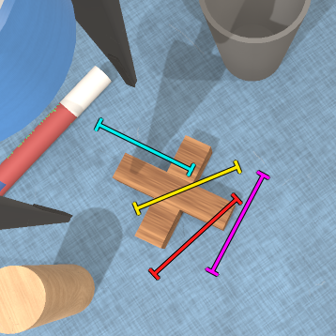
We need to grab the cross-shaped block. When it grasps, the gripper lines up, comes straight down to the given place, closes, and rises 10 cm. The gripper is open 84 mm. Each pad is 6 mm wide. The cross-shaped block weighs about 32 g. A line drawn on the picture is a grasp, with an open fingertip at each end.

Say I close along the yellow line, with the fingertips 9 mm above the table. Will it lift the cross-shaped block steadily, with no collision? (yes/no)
yes
